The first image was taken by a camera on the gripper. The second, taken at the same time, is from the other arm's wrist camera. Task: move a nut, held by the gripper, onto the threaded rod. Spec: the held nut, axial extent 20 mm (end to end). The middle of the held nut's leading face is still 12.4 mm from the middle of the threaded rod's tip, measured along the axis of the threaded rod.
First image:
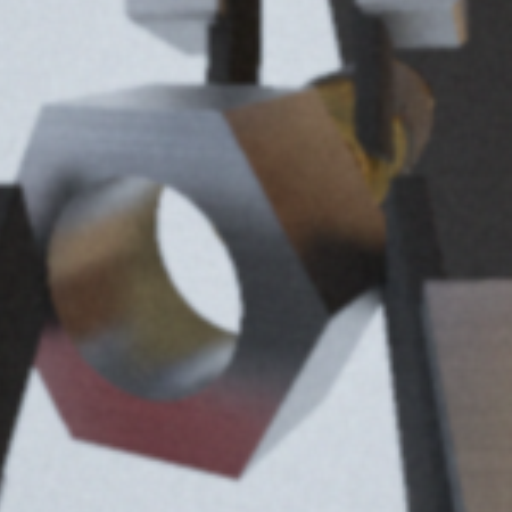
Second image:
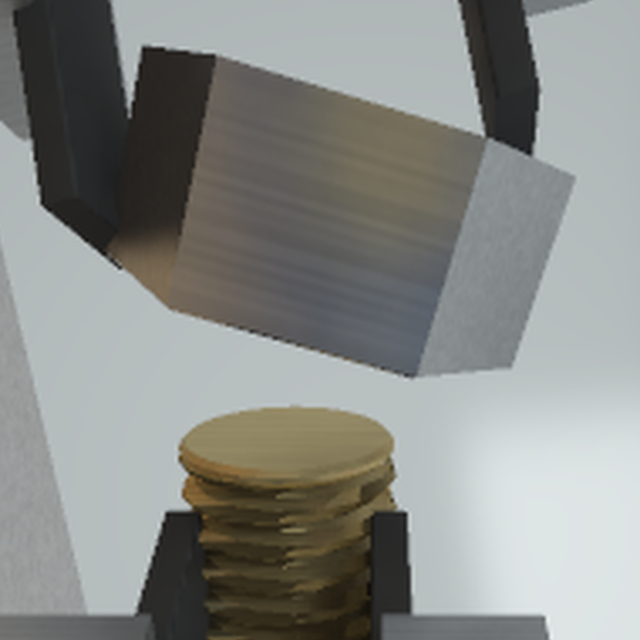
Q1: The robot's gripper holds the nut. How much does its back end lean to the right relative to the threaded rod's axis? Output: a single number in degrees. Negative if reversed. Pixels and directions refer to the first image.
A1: -16
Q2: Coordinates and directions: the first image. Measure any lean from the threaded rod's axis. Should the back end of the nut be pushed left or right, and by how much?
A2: Right, 16°
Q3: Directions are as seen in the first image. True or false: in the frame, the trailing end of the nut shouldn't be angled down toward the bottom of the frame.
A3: True
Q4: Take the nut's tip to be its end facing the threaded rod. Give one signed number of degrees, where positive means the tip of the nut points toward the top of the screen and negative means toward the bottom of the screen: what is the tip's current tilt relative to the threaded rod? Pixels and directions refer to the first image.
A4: 3
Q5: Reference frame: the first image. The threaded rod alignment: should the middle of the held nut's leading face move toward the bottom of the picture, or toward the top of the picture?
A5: up
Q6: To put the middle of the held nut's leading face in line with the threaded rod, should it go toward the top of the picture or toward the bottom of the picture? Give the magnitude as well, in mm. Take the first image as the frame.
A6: 3 mm up
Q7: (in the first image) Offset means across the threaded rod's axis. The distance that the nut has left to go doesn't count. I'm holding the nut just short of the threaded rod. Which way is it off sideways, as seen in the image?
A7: Left.
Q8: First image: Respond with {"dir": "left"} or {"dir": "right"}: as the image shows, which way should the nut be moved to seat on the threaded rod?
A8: {"dir": "right"}
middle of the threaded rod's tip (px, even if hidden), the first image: (281, 195)
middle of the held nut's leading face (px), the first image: (239, 240)
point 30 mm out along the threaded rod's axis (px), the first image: (217, 249)
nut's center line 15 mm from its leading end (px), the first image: (169, 275)
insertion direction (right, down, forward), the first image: [0.20, -0.16, 0.97]
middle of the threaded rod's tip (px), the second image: (287, 434)
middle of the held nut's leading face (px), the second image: (311, 313)
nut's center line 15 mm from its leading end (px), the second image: (348, 168)
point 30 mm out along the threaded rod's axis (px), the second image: (276, 134)
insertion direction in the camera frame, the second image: [0.00, 0.93, 0.38]
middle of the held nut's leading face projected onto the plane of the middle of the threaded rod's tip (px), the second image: (313, 425)
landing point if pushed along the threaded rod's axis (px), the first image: (263, 218)
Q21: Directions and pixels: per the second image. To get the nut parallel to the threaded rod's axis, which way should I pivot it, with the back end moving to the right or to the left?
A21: left
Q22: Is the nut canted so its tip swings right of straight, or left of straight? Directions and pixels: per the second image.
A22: Left
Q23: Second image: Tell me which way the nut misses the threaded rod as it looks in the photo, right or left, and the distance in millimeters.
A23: Right, 3 millimeters
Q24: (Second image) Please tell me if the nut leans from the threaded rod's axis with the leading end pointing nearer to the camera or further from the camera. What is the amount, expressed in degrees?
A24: 1° nearer
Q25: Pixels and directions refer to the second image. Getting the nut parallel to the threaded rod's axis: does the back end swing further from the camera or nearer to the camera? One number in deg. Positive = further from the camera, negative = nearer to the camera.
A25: -1
